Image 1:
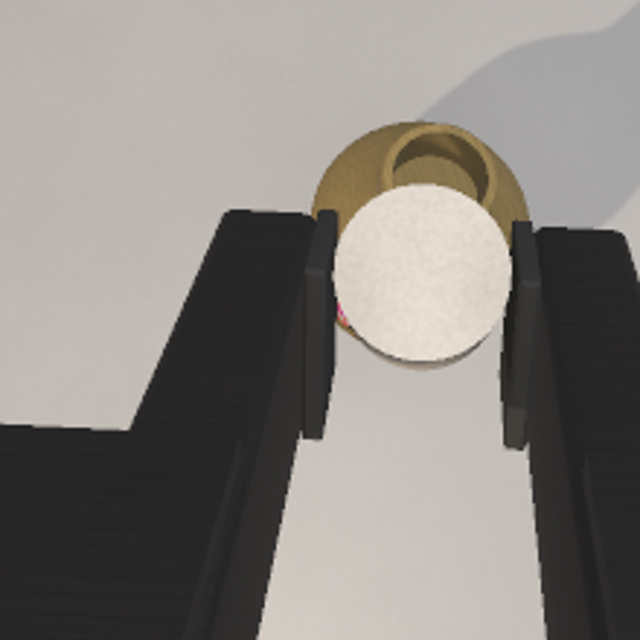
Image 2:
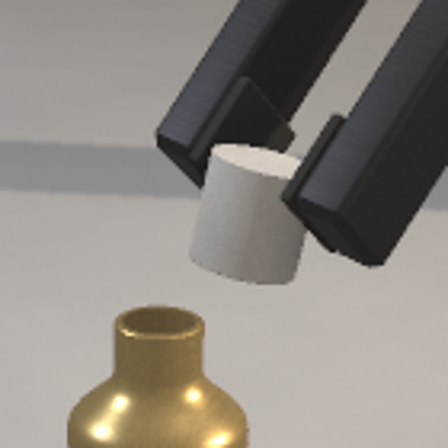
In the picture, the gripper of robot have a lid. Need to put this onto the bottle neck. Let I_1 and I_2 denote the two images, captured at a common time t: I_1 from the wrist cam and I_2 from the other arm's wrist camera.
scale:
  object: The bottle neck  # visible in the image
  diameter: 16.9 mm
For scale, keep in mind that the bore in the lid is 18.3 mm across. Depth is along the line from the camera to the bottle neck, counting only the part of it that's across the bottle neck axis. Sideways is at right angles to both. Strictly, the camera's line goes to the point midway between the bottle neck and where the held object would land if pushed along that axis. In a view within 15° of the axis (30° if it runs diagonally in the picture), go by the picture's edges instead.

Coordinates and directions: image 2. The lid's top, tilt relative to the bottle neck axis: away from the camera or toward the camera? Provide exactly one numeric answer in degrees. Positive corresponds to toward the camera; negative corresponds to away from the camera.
-3
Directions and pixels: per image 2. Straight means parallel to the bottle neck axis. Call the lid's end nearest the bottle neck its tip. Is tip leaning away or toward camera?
toward
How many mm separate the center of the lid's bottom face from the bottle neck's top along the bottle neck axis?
7.0 mm
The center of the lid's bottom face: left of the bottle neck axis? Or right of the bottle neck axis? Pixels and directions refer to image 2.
right
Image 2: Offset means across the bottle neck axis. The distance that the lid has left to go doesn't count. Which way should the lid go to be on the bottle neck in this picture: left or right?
left
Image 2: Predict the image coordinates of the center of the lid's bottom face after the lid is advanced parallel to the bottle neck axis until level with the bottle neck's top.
(240, 300)
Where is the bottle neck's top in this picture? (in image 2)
(159, 321)
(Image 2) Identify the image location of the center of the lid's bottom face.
(241, 266)
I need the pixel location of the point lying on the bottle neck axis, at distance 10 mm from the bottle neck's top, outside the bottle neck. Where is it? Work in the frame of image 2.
(159, 270)
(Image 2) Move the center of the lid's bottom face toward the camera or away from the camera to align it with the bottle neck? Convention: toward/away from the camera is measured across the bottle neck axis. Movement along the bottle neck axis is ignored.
toward
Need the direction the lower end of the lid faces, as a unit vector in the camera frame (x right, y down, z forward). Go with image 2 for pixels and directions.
[-0.22, 0.89, 0.41]
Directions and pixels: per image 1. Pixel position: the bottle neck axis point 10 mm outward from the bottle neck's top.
(450, 150)
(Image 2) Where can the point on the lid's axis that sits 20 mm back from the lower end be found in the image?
(266, 164)
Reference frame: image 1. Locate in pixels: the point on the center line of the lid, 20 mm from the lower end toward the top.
(422, 272)
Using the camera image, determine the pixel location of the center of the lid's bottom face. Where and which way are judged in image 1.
(421, 292)
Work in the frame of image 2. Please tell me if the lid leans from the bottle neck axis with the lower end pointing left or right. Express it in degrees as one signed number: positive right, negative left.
-11
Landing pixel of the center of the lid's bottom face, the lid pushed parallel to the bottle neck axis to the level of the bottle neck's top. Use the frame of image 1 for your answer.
(415, 306)
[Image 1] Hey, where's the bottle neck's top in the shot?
(440, 177)
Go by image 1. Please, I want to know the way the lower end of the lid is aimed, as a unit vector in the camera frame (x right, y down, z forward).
[-0.03, 0.08, 1.00]
